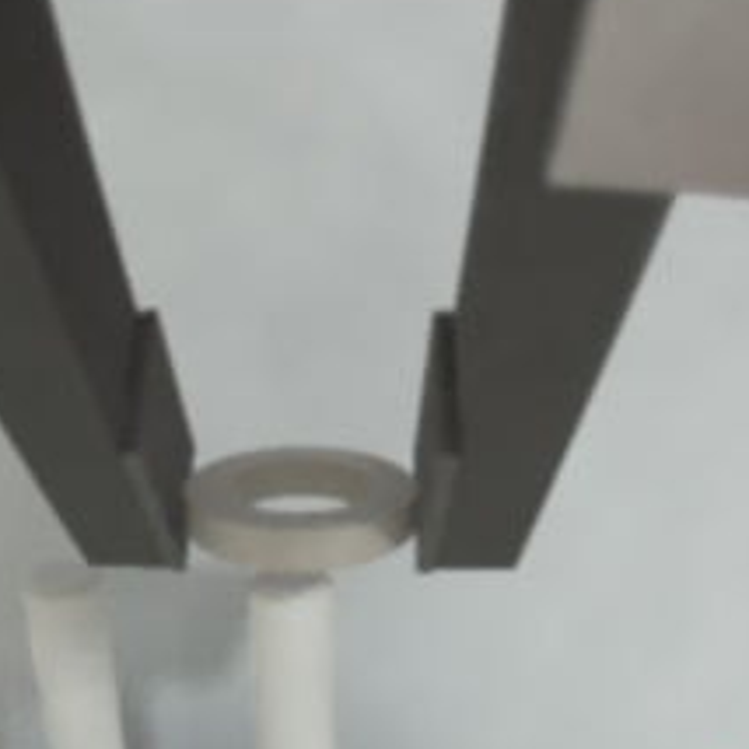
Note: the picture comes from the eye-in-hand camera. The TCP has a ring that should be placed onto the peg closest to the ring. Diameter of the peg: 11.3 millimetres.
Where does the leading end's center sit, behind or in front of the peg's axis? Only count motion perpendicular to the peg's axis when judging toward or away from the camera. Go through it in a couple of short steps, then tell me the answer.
Leading end at [301, 523], peg at [291, 575]
Gap along the axis ≈ 9.2 mm
Pushed straight on, it lands at [301, 588]
Its miss has a component of 13.2 px toward the viewer
Scale that way ≈ 3.39 px/mm
Offset = 13.2 / 3.39 = 3.9 mm
=> In front

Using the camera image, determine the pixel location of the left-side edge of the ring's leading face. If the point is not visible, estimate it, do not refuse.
[186, 524]

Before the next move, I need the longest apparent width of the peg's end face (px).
66 px

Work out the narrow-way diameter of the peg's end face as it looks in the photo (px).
29 px

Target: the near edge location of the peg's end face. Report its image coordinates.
[291, 590]

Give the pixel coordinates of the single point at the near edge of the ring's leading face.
[302, 573]

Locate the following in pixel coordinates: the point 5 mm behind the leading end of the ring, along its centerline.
[300, 486]

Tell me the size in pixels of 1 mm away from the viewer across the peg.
3.3

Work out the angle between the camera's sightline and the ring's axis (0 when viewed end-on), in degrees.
67 deg

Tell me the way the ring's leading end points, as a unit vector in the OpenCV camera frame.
[-0.02, 0.90, 0.43]

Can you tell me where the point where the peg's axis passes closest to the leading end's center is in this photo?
[290, 511]
